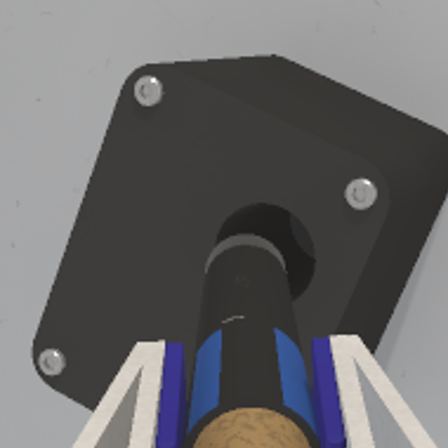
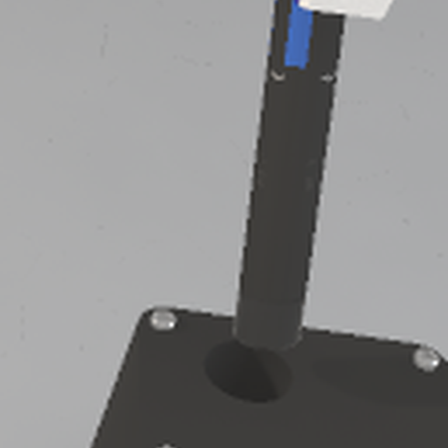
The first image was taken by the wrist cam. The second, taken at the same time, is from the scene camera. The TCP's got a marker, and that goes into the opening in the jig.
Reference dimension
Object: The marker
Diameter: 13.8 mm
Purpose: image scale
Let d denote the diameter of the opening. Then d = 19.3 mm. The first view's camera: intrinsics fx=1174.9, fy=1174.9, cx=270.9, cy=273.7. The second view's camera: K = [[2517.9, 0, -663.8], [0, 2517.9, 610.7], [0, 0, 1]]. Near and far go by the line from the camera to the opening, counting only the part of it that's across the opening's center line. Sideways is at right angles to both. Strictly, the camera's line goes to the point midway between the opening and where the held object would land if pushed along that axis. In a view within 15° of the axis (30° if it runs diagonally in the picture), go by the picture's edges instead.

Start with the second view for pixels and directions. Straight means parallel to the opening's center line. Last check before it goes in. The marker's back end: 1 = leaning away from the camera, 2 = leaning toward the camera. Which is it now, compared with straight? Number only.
1
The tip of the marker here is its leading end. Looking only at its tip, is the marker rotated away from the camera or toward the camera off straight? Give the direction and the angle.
Toward the camera, 17°
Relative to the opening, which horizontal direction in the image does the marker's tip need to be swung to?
Left
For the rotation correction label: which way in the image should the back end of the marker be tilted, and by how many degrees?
Right, 14°
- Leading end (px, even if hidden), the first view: [245, 272]
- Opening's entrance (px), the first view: [264, 256]
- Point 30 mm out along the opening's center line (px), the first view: [197, 291]
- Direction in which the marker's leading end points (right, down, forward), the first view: [-0.03, -0.20, 0.98]
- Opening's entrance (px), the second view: [248, 371]
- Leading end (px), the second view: [265, 339]
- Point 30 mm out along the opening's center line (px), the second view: [291, 269]
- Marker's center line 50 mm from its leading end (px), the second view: [295, 115]
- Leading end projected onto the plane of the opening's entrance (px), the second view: [252, 370]
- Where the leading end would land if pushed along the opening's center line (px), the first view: [264, 262]
